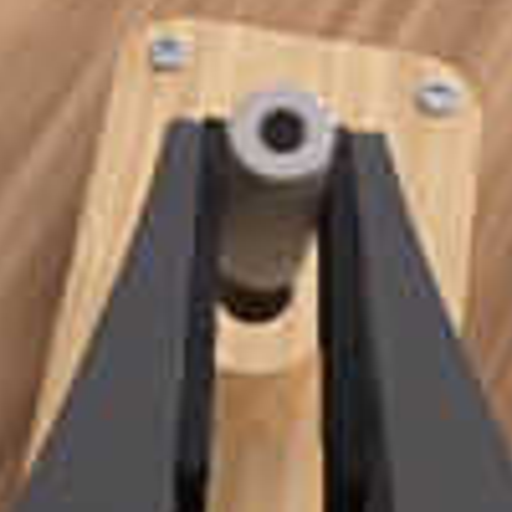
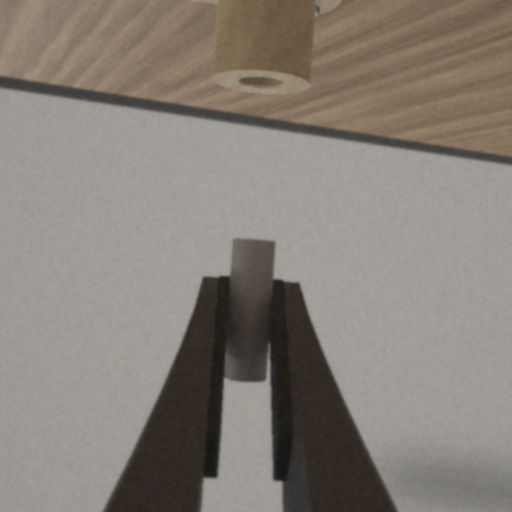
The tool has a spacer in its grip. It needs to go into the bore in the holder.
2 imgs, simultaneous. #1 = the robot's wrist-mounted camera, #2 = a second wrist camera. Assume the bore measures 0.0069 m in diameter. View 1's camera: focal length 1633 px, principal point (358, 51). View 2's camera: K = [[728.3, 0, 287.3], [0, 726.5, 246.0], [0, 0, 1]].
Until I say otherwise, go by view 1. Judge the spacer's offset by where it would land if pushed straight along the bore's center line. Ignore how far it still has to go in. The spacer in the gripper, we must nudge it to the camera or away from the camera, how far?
Away from the camera, 6.0 mm.

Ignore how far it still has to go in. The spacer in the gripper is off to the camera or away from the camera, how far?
To the camera, 6.0 mm.

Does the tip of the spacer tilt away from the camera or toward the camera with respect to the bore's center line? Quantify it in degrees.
Away, 1 degree
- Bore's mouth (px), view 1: (254, 286)
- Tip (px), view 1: (263, 246)
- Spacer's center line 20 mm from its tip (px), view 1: (281, 137)
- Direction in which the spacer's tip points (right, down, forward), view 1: [-0.11, 0.45, 0.89]
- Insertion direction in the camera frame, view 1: [-0.10, 0.47, 0.88]
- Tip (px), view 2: (254, 240)
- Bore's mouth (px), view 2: (261, 82)
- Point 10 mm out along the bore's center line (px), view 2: (257, 145)
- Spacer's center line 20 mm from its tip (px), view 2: (245, 373)
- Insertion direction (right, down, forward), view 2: [0.06, -1.00, 0.02]
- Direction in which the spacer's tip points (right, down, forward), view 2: [0.07, -1.00, 0.04]
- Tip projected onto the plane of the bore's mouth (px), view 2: (265, 73)
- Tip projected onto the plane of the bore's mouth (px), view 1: (248, 352)

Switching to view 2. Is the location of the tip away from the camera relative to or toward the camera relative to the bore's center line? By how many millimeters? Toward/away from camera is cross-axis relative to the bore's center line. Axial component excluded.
Toward, 6.0 mm

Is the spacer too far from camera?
No
